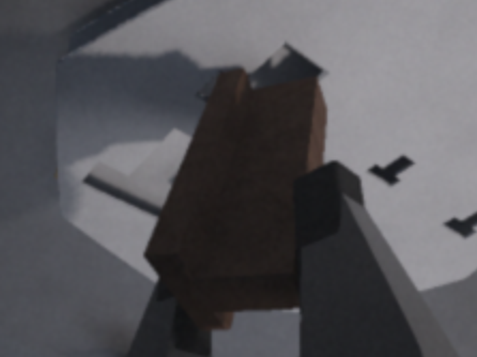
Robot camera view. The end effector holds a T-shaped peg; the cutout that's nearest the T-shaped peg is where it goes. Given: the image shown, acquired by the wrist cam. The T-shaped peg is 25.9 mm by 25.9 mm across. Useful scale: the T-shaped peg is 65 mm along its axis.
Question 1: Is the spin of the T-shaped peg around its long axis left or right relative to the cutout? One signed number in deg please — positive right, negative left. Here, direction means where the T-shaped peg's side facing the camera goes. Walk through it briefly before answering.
Across its tip, its midline runs from (238, 108) to (320, 92)
Matched to the cutout, that would run from (251, 124) to (308, 74)
So it's rolled about 31° right
=> 31
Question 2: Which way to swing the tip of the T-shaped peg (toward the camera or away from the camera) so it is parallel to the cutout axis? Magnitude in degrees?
8 degrees toward
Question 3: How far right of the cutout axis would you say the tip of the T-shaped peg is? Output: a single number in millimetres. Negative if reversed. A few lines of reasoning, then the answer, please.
Tip at (278, 100), cutout at (270, 90)
Gap along the axis ≈ 3.5 mm
Pushed straight in, it lands at (278, 92)
Its miss has a component of 8.0 px right
Scale that way ≈ 3.48 px/mm
Offset = 8.0 / 3.48 = 2.3 mm
=> 2.3
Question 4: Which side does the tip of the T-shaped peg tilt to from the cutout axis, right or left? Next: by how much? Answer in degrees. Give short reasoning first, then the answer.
Tip at (278, 100)
50 mm back along its center line: (247, 237)
If it were straight, that would be at (281, 258)
The difference has a component of 33.8 px left
At about 4.78 px/mm, that's 33.8 / 4.78 = 7.1 mm
Its rear end leans asin(7.1 / 50) = 8° that way, so its tip points right
=> 8 degrees right
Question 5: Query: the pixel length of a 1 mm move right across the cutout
3.5
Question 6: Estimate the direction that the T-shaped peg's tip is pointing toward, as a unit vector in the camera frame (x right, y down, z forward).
[0.17, -0.59, 0.79]
